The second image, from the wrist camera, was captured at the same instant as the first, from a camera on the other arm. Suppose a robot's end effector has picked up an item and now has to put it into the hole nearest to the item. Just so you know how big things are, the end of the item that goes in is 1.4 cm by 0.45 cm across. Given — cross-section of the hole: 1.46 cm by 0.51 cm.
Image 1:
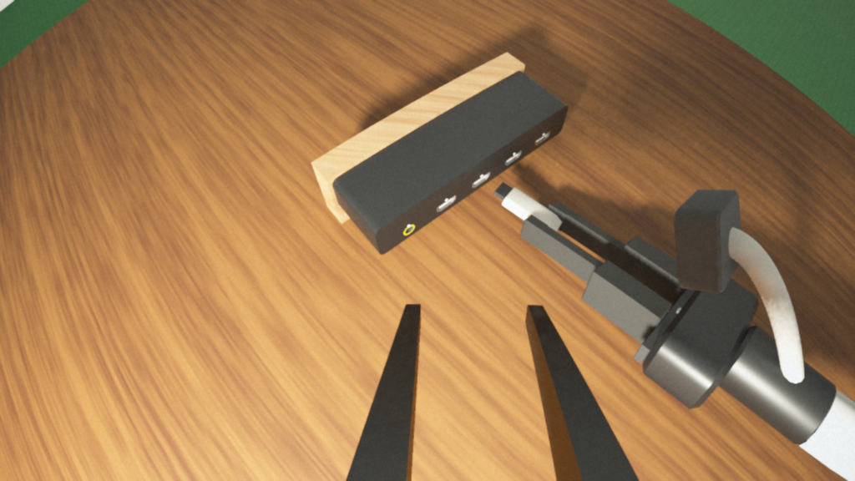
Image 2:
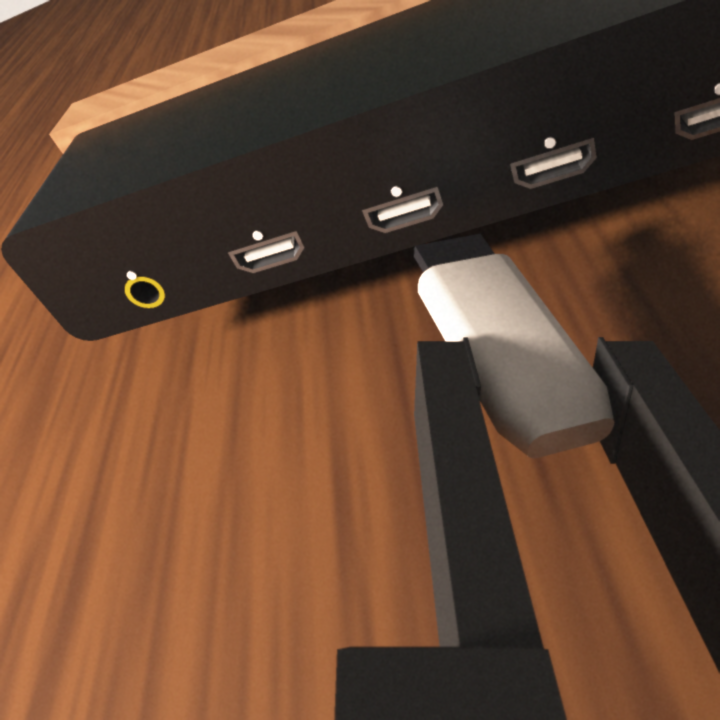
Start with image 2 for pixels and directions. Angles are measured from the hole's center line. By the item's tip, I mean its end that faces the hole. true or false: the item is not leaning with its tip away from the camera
true
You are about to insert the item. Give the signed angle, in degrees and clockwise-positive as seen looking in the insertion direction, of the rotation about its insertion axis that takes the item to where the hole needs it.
-20°
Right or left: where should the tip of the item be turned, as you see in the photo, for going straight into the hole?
right
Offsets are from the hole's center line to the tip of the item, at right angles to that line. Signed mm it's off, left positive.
-8 mm
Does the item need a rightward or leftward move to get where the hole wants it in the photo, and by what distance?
Leftward, 8 mm
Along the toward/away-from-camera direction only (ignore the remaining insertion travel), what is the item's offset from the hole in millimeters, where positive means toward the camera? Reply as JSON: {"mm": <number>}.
{"mm": -3}
